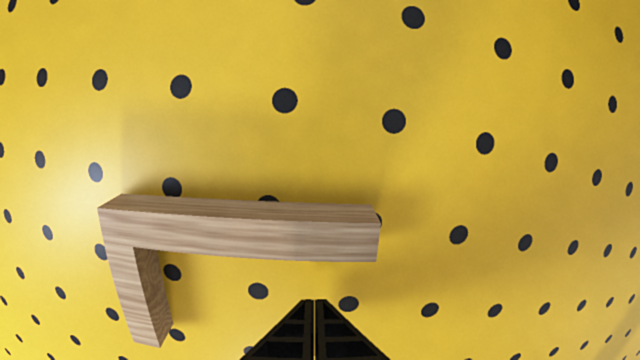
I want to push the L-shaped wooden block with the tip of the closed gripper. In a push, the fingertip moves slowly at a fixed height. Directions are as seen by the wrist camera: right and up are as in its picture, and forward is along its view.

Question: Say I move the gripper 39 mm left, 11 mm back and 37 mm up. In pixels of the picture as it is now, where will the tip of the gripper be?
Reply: (203, 227)

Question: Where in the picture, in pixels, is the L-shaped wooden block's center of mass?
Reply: (194, 251)

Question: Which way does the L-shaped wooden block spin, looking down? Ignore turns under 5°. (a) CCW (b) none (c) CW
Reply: a

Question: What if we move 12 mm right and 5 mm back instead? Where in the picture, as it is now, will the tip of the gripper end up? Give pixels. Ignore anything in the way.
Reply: (345, 320)

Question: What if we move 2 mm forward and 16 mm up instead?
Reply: (313, 277)

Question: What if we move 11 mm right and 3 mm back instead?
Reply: (342, 319)
